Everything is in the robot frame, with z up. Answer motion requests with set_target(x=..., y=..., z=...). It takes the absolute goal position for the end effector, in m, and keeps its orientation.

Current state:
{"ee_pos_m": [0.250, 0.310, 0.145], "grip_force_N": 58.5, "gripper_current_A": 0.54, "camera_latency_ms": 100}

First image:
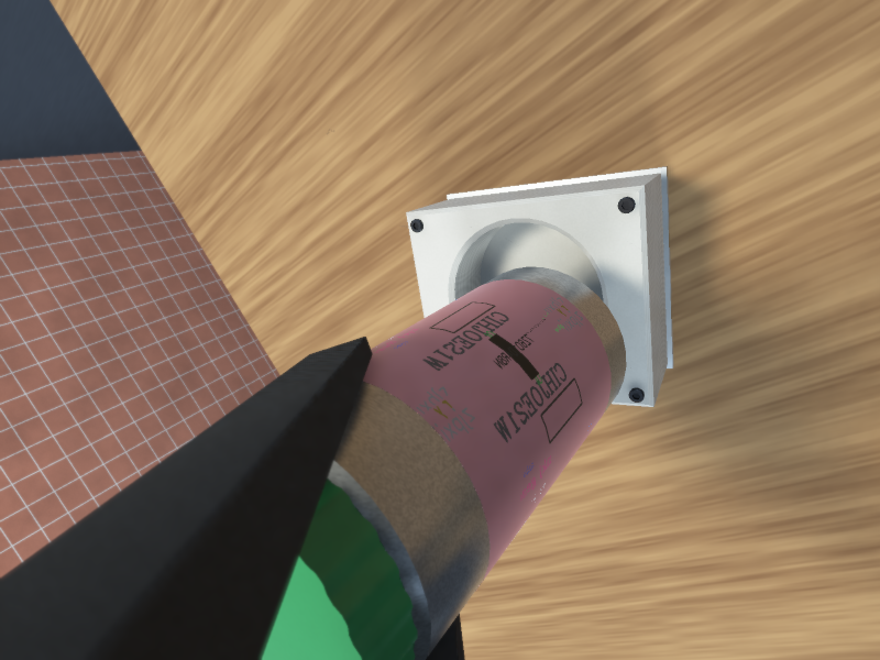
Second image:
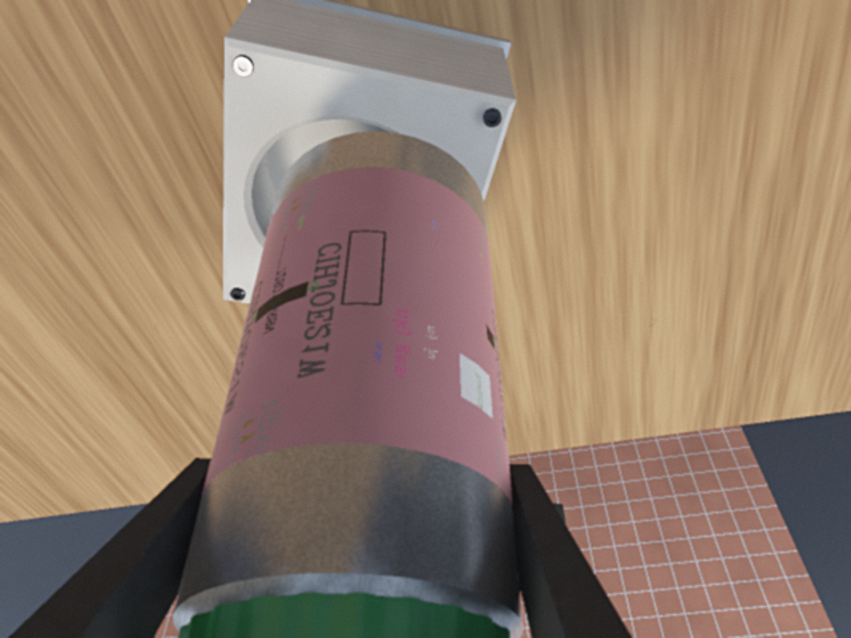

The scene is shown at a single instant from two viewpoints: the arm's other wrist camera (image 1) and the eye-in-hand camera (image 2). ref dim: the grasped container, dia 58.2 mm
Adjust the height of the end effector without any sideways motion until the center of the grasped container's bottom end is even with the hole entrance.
set_target(x=0.250, y=0.310, z=0.124)
